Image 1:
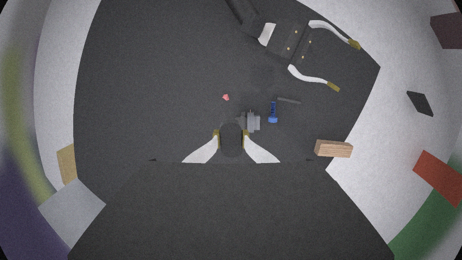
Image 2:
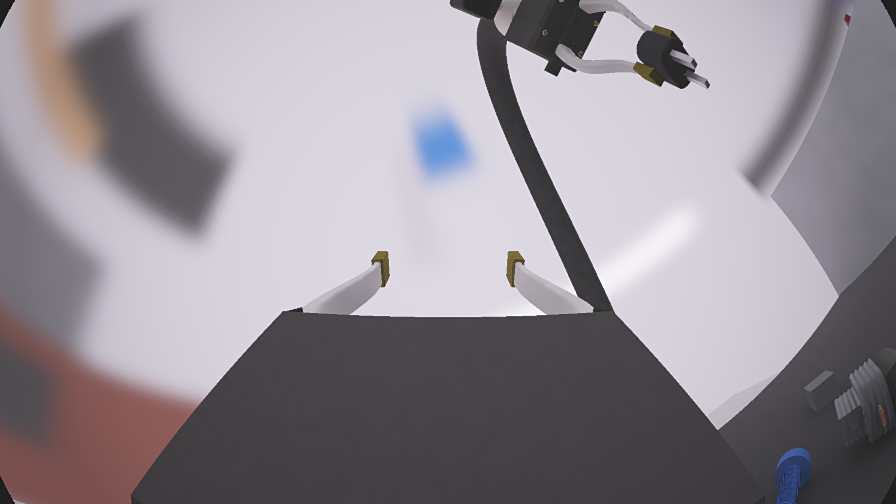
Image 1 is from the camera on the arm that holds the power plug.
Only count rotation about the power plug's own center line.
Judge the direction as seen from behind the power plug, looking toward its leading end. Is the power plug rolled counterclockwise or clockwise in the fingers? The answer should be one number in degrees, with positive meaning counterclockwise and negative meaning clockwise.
+4
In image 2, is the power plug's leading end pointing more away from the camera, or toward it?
toward
